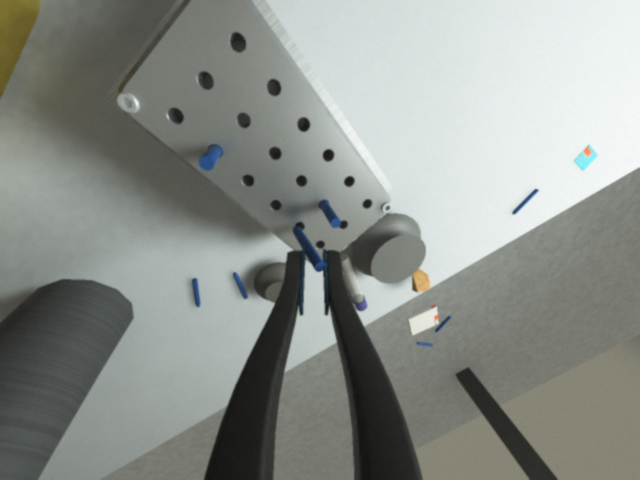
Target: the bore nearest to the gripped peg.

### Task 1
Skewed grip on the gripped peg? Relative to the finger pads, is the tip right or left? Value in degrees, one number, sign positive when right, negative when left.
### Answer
-20
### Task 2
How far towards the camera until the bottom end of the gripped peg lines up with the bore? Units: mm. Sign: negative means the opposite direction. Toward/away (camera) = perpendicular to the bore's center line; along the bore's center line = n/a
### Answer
-0.9
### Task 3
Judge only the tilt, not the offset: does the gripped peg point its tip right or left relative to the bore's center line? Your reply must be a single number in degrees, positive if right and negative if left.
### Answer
-8
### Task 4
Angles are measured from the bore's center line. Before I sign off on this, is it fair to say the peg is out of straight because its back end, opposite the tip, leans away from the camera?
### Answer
Yes
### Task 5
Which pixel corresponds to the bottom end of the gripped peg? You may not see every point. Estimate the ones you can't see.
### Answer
(295, 228)
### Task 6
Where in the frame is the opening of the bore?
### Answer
(299, 226)
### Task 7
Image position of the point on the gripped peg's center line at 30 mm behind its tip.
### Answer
(314, 259)
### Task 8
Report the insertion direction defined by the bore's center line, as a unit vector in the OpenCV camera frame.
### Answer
[-0.23, -0.50, 0.83]
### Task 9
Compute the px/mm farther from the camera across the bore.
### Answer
1.6
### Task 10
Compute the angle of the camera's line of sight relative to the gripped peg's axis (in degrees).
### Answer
32°
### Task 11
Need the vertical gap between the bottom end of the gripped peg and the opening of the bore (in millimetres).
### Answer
2.2 mm
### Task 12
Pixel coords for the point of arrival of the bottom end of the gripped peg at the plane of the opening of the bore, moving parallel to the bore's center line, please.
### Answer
(295, 226)
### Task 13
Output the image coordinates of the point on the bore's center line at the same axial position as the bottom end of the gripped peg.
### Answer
(300, 228)
